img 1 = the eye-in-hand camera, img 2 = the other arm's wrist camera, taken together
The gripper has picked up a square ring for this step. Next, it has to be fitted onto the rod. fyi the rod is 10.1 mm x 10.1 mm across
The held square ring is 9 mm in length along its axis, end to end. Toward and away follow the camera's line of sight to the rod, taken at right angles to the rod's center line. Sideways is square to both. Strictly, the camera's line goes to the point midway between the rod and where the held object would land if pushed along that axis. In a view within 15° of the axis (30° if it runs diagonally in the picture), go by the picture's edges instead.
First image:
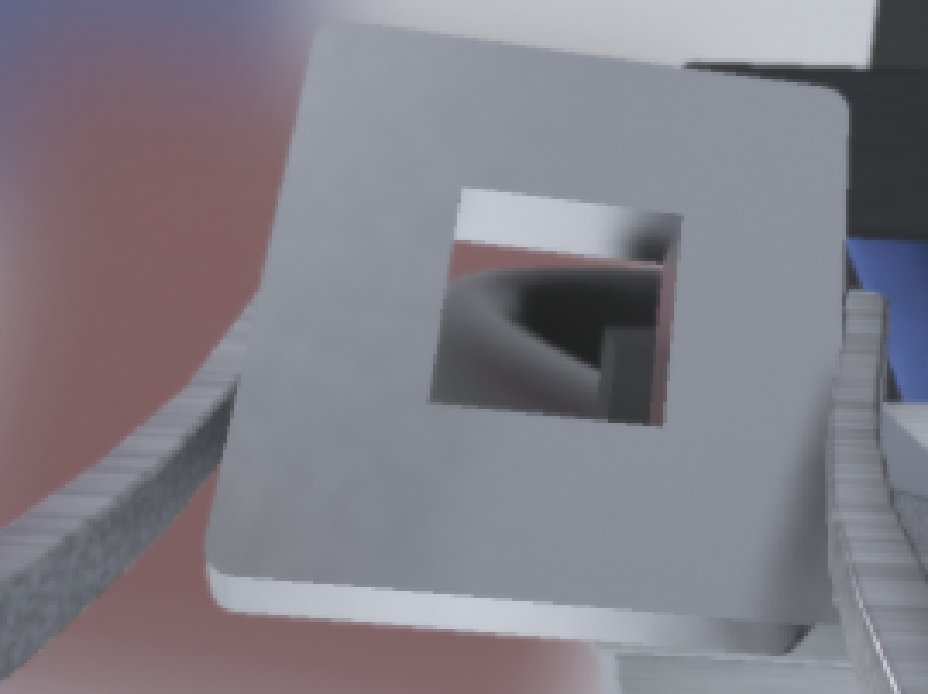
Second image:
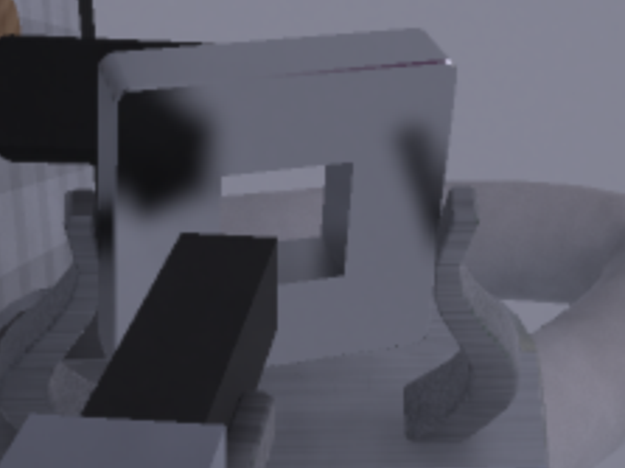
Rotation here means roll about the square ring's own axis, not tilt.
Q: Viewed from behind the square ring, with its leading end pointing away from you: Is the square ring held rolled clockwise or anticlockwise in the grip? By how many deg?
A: 2° anticlockwise
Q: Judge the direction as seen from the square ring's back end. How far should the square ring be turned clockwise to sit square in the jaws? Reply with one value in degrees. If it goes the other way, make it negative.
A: 2
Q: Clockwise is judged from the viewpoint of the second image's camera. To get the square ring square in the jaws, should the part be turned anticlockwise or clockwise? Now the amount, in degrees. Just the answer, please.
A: 2° anticlockwise
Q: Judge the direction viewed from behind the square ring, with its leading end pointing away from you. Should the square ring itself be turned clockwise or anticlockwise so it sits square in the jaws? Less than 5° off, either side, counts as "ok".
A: ok
